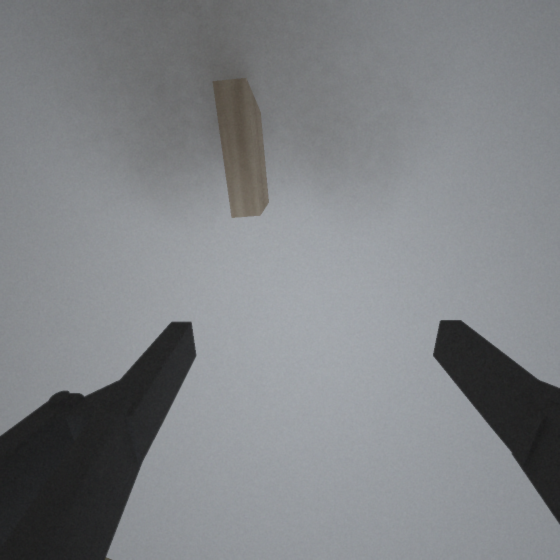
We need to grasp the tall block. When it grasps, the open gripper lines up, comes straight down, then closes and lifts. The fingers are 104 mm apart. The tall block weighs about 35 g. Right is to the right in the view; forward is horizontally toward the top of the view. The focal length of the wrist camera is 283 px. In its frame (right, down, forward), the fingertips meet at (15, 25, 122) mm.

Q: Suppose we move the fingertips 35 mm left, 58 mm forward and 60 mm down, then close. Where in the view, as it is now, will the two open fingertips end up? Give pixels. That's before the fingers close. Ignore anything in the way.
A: (154, 192) and (339, 188)

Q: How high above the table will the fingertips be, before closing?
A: 45 mm

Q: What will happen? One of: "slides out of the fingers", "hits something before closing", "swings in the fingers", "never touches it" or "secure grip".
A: secure grip

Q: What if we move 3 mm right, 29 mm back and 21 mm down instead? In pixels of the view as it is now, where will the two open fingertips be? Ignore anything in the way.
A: (217, 364) and (412, 364)

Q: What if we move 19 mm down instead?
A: (205, 318) and (416, 317)
